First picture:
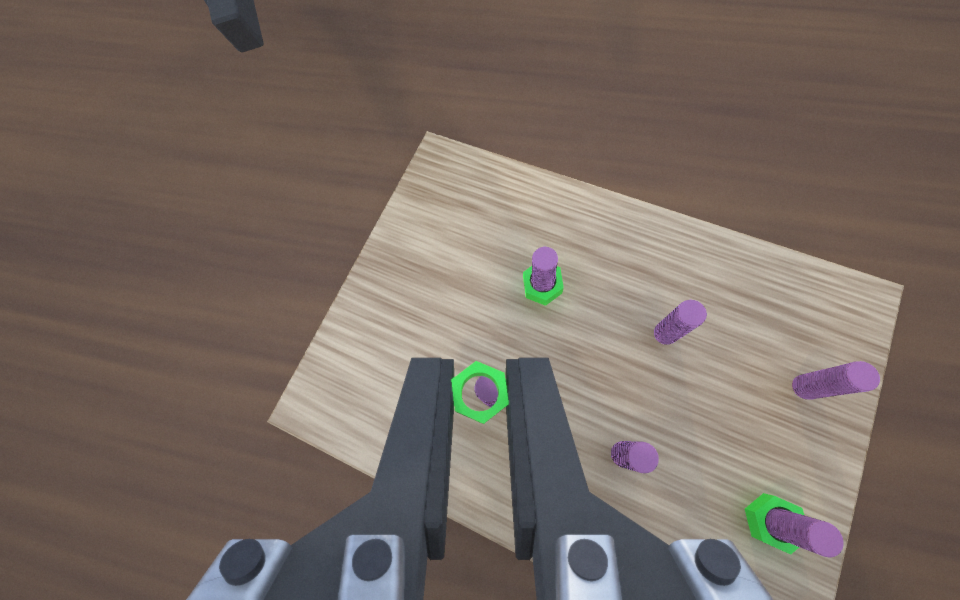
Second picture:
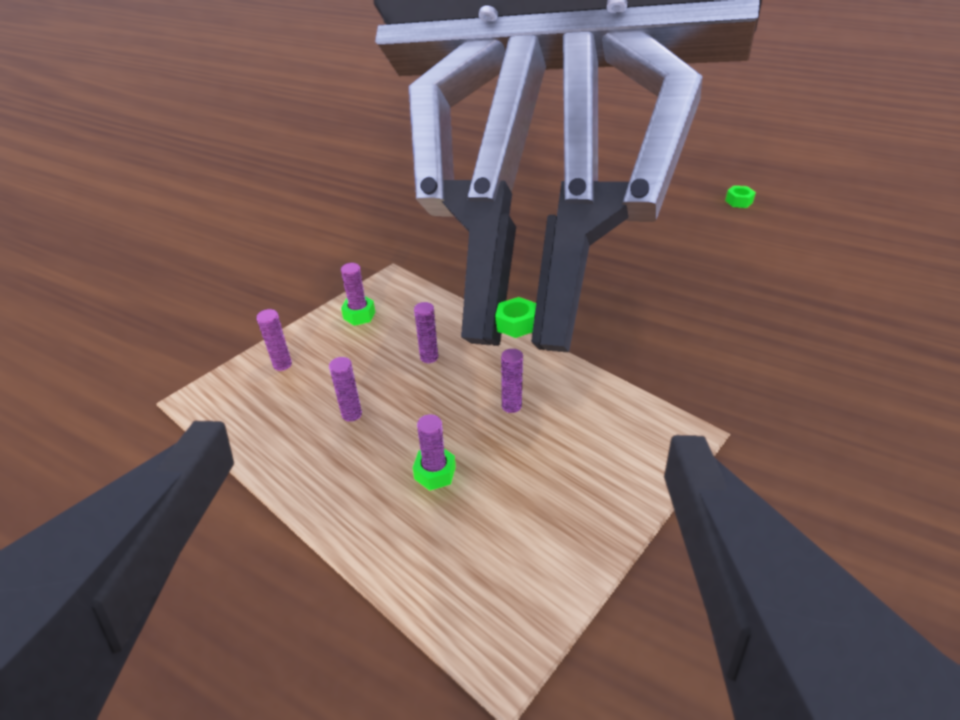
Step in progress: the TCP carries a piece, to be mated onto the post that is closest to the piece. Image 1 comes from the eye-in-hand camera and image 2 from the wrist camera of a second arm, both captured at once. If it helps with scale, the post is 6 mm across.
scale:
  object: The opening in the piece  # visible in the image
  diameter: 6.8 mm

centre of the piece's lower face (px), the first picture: [479, 394]
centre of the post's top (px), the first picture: [488, 387]
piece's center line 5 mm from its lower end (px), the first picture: [479, 391]
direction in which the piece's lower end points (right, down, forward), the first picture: [0.00, 0.29, 0.96]
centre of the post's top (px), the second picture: [512, 354]
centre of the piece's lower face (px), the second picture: [517, 325]
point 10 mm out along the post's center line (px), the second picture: [512, 325]
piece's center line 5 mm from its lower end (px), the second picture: [516, 310]
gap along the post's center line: 8 mm
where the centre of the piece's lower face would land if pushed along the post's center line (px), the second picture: [517, 350]
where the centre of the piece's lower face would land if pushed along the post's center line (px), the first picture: [484, 398]
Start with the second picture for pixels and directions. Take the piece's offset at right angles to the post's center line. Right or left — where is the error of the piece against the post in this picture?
Right
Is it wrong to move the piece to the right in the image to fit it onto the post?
Yes
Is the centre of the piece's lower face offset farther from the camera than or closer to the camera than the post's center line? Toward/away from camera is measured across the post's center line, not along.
farther
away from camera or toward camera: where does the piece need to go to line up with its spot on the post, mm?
toward camera, 2 mm
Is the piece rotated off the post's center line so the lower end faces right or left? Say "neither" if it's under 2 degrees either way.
right
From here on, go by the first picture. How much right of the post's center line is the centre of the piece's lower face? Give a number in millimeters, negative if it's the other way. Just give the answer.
-1
